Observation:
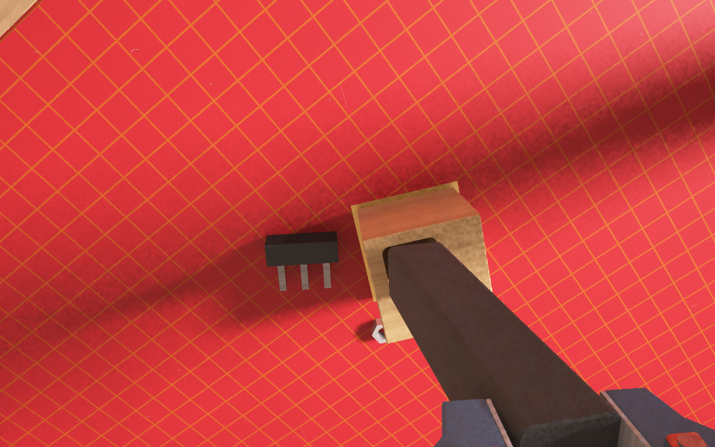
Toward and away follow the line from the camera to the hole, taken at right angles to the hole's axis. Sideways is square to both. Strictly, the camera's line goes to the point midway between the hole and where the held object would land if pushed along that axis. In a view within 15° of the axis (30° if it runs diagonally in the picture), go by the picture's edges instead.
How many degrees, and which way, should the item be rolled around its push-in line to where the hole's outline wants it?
10° counterclockwise.
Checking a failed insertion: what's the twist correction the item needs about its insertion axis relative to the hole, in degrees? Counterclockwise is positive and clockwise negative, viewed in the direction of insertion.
10°
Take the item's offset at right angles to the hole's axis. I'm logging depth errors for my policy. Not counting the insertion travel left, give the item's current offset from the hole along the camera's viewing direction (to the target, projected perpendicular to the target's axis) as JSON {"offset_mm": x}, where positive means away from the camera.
{"offset_mm": -2}
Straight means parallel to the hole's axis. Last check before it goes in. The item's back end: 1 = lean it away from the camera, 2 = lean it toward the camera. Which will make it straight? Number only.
2
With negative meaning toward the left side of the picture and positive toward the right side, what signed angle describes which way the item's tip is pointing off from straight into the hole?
-7°
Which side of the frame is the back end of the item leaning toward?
Right
